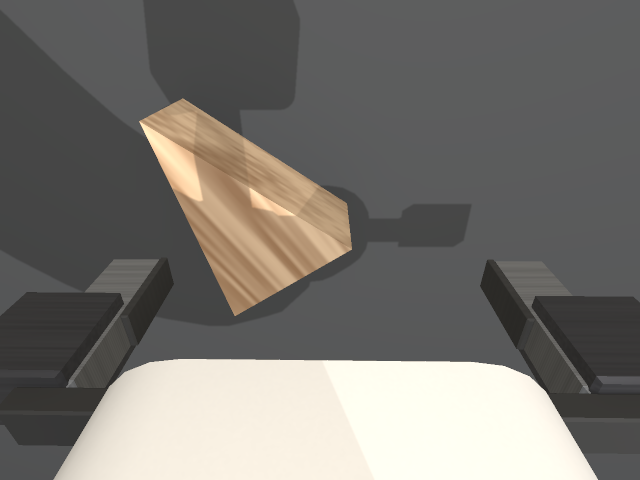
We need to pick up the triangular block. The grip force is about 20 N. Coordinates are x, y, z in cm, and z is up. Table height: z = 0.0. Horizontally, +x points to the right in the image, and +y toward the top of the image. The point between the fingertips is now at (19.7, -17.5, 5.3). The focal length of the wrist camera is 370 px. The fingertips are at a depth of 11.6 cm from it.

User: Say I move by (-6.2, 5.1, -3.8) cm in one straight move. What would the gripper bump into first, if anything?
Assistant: Nothing

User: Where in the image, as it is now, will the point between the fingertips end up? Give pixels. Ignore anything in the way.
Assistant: (142, 80)

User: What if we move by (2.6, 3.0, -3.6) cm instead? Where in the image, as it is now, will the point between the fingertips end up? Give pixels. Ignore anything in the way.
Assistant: (400, 143)

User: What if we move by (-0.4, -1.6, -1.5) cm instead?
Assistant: (315, 283)

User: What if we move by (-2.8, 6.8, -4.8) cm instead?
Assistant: (242, 20)

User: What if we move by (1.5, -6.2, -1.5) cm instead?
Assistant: (358, 369)

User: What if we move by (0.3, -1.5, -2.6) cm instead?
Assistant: (334, 263)

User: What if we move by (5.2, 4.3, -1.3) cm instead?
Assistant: (510, 124)

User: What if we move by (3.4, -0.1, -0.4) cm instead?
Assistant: (431, 269)
